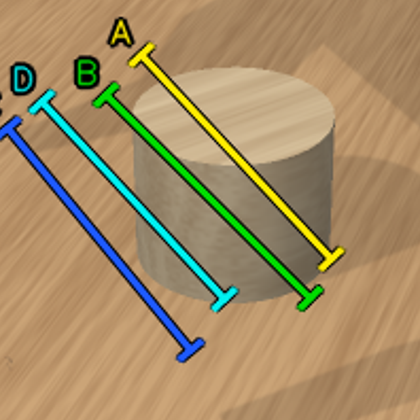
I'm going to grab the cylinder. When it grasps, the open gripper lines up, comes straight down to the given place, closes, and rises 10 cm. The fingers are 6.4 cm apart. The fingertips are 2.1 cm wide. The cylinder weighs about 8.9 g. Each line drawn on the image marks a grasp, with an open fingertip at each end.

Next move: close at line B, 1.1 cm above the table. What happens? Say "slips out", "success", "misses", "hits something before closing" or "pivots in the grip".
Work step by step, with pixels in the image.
Open fingertips: (106, 94) and (310, 298)
Way in: clear.
The fingers overlap it by 1.2 cm from their tips.
Width at the pads: 2.8 cm
Once gripped, the pads press on it head-on.
Weight: about 8.9 g
Center of mass: (233, 182), 0.5 cm horizontally from the middle of where it's gripped
The pads can hold that.
Answer: success
